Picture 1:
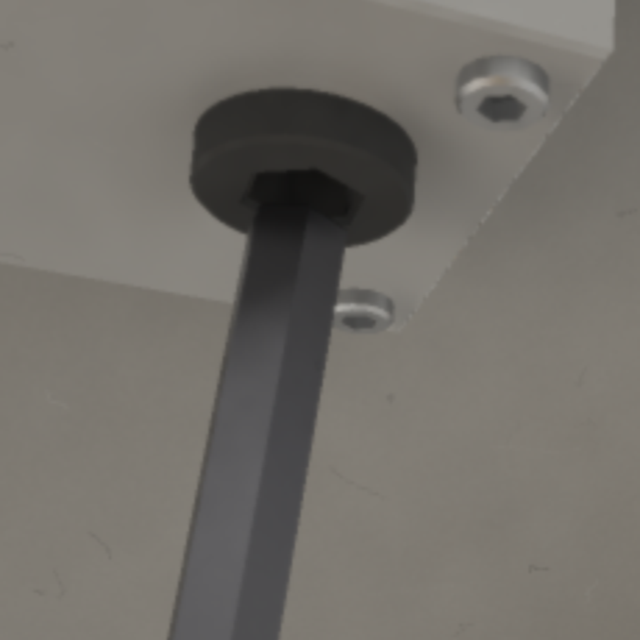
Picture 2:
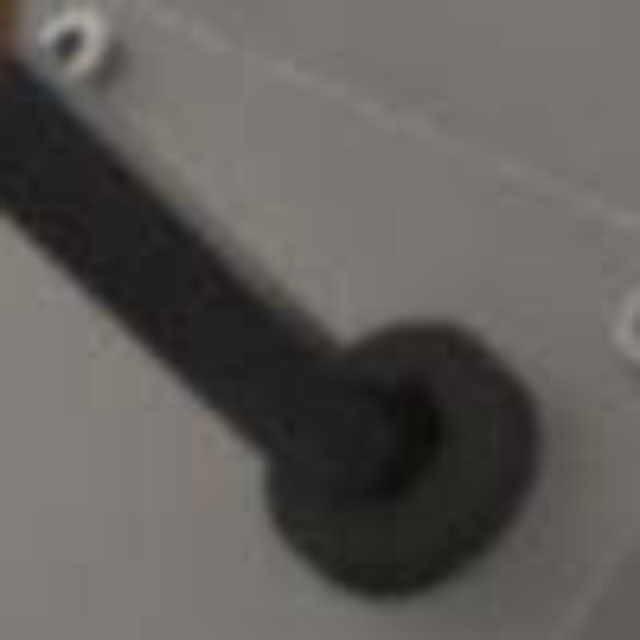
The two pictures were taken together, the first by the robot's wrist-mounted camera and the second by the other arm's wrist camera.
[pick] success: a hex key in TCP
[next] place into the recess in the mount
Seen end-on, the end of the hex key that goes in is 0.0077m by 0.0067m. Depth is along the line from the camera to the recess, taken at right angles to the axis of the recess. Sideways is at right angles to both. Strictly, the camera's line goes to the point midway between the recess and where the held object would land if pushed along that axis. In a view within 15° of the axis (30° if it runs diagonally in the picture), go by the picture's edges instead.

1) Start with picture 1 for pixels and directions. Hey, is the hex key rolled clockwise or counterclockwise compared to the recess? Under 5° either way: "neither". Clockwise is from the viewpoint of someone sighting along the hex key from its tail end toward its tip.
neither
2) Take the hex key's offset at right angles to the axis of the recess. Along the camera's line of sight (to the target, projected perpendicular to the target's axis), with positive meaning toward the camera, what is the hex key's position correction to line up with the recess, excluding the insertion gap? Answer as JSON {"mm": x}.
{"mm": 2}
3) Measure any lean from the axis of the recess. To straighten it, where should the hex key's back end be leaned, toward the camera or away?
It should be leaned away from the camera.
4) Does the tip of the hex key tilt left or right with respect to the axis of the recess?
Right
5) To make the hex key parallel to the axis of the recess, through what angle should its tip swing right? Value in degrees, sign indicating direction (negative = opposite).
-5
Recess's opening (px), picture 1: (302, 200)
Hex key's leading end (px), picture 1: (298, 226)
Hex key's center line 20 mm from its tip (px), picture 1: (252, 477)
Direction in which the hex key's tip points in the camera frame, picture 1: [0.12, -0.94, 0.33]
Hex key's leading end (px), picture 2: (355, 454)
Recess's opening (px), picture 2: (381, 440)
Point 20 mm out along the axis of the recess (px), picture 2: (176, 247)
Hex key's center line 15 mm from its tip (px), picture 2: (192, 296)
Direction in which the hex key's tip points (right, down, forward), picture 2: [0.44, 0.42, 0.79]
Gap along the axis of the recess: 1 mm
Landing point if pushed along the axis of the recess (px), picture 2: (367, 465)
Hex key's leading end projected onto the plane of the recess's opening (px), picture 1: (300, 210)
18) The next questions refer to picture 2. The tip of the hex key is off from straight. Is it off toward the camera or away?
toward
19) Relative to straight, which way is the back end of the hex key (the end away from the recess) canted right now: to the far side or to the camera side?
Far side
